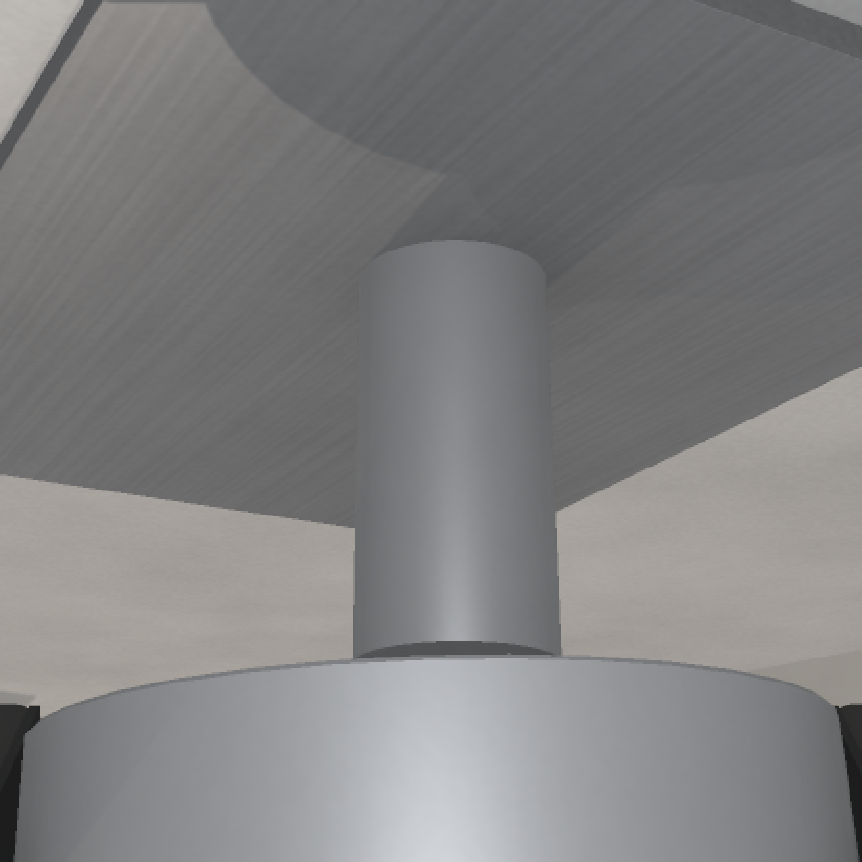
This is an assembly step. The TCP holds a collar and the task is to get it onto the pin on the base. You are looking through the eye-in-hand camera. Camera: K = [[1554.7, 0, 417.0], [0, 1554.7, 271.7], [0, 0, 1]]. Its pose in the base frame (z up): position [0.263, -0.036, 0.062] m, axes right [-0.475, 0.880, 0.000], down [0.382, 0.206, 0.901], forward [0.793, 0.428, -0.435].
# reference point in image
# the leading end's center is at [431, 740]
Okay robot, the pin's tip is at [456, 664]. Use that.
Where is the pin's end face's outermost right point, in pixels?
[561, 663]
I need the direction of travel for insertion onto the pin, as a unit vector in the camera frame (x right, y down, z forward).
[0.00, -0.90, 0.43]
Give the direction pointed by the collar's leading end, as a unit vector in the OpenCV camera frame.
[-0.03, -0.90, 0.44]
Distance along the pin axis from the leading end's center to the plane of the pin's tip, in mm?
8.1 mm
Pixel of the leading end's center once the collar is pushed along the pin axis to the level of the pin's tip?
[430, 623]
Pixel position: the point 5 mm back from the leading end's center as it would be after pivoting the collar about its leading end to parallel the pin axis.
[431, 817]
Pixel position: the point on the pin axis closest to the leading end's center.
[458, 770]
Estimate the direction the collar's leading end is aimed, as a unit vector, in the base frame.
[0.02, -0.02, -1.00]
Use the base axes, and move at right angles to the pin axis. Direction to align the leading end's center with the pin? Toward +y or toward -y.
+y
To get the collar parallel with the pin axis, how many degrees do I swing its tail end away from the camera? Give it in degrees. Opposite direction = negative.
0
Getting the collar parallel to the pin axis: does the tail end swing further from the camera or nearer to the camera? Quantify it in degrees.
0°
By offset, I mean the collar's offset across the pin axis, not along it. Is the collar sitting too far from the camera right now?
No
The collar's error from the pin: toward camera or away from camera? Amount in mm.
Toward camera, 14.0 mm.
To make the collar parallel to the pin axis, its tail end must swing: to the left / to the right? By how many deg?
left, 2°
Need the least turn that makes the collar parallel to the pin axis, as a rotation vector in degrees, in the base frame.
[1, 1, 0]
